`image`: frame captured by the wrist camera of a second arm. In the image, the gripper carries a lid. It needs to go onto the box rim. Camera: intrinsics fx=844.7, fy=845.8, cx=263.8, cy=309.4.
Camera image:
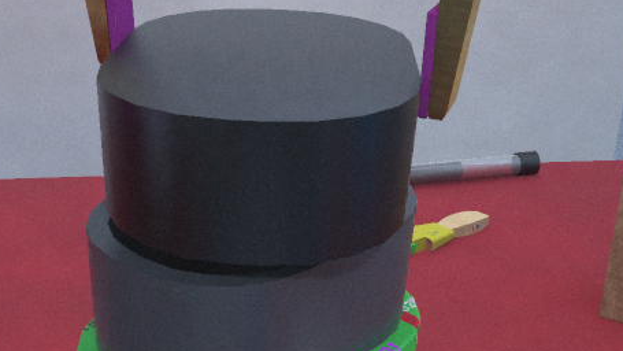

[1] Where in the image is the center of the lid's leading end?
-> (262, 175)
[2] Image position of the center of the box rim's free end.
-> (258, 205)
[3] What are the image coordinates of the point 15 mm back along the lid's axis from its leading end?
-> (264, 85)
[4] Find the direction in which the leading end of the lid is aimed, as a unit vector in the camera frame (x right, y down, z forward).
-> [-0.03, 0.85, 0.52]
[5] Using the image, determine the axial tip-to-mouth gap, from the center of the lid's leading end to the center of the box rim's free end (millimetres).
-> 4.0 mm
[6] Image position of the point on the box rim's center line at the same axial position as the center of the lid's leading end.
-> (259, 182)
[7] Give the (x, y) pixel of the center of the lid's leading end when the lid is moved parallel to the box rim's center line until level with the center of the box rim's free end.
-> (261, 198)
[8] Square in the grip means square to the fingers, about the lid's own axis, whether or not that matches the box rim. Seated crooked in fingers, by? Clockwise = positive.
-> -20°
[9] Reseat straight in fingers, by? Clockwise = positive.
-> +20°
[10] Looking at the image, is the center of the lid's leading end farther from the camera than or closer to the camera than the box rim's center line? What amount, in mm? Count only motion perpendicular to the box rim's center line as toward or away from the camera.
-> farther, 2.7 mm
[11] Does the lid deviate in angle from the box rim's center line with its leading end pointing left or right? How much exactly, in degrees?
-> 0°
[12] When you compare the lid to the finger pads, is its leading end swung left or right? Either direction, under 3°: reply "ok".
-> ok
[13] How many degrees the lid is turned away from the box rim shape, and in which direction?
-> 39° counterclockwise
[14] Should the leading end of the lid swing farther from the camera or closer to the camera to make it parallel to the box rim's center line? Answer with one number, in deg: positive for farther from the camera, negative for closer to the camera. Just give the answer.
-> 0
